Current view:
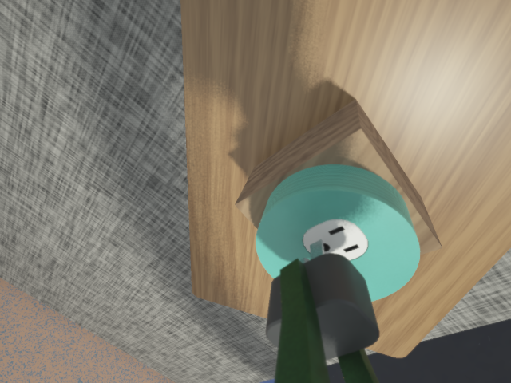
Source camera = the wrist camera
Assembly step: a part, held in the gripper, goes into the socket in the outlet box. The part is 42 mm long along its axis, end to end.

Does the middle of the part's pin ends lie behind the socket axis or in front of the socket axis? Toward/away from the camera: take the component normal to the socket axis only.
Behind

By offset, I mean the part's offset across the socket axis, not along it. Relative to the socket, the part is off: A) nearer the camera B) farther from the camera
B

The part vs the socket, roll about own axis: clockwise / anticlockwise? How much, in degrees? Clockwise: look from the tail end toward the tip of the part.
0.0 degrees

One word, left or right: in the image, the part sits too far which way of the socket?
left

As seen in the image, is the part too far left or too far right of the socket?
Too far left

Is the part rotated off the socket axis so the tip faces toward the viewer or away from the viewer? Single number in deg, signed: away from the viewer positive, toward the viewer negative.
4.9

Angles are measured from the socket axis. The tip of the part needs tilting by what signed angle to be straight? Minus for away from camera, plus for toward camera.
+4.9°
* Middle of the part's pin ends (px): (314, 255)
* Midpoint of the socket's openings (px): (334, 243)
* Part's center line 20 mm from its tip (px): (317, 288)
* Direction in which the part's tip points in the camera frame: [0.14, -0.48, 0.87]
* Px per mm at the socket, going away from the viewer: 1.5
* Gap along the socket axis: 4.7 mm
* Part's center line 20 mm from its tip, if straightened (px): (311, 290)
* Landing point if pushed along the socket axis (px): (315, 248)
